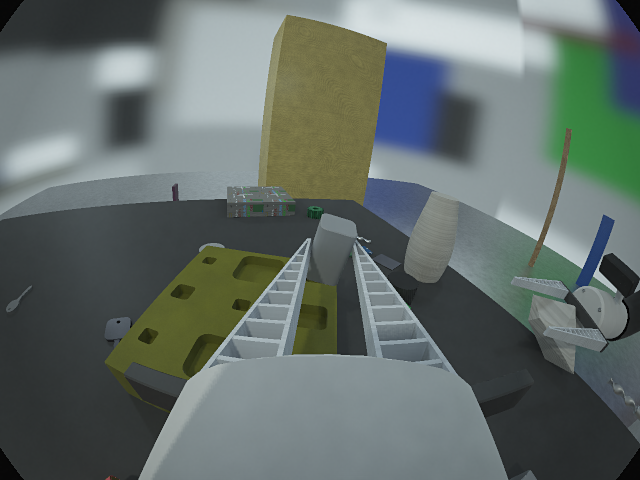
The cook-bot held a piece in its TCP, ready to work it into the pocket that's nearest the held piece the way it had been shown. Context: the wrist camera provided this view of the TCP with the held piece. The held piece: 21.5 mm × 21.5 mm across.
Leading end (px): (321, 273)
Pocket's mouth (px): (310, 316)
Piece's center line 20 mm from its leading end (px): (330, 247)
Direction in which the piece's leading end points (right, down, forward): [-0.28, 0.83, 0.48]
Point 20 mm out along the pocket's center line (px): (313, 292)
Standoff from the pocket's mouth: 26.3 mm
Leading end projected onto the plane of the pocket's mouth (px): (316, 303)
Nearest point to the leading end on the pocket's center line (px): (314, 284)
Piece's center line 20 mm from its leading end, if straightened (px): (325, 245)

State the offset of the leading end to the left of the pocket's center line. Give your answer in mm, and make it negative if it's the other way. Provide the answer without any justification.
-3.1

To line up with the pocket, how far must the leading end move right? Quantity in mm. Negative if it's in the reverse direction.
-3.1

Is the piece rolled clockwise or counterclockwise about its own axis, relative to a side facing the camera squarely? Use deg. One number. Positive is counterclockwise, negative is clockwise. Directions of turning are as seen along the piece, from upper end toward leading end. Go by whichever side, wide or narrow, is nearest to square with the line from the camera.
9

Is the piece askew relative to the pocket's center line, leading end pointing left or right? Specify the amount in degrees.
10 degrees left

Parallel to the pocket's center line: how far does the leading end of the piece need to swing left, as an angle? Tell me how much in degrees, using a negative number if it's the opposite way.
-10

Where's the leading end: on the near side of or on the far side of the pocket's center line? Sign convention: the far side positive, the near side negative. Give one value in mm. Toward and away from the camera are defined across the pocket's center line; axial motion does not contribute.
13.5

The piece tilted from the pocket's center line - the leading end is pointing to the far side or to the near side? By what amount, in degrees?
4 degrees to the far side

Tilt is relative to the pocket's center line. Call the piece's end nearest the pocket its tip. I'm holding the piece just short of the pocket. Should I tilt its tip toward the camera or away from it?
Toward the camera.

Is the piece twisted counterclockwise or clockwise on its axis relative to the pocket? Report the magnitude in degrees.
0 degrees
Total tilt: 11 degrees
